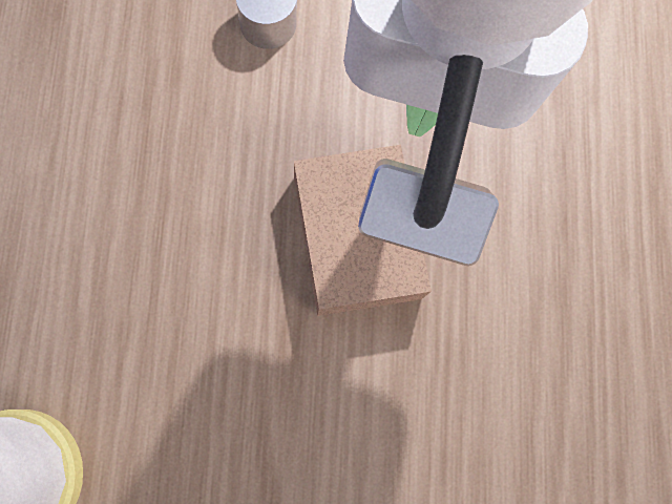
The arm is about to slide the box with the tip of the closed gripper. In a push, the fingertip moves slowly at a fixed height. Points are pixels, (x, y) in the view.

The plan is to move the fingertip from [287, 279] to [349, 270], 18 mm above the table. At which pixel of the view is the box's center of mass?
[358, 231]

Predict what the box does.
It slides, and turns counterclockwise by about 25° (seen from above).
